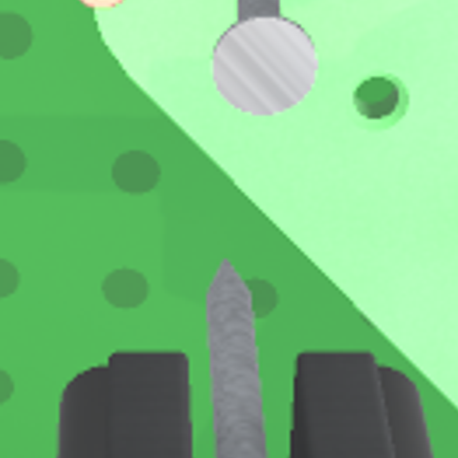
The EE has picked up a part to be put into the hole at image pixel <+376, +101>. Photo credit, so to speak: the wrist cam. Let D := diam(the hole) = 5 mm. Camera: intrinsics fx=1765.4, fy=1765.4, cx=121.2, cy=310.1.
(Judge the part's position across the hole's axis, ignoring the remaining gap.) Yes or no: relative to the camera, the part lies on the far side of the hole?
Yes
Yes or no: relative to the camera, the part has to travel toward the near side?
Yes
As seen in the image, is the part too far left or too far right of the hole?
Too far left
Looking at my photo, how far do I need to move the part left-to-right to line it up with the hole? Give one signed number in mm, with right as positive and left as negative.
+17.7 mm
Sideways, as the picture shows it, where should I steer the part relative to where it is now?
Further right
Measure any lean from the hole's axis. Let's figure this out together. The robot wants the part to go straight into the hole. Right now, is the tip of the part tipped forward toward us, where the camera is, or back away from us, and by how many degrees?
Forward toward us, 3.9 degrees.
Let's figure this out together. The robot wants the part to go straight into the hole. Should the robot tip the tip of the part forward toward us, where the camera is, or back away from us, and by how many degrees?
Back away from us, 3.9 degrees.
